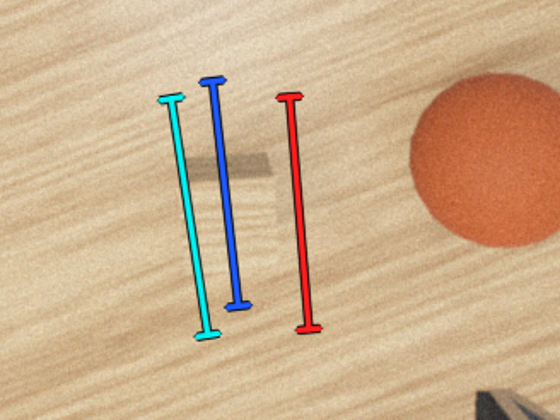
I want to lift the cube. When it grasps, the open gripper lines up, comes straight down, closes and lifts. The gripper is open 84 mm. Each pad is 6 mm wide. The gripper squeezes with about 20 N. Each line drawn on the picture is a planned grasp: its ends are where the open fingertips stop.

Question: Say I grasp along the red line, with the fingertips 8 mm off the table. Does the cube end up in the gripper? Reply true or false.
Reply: false
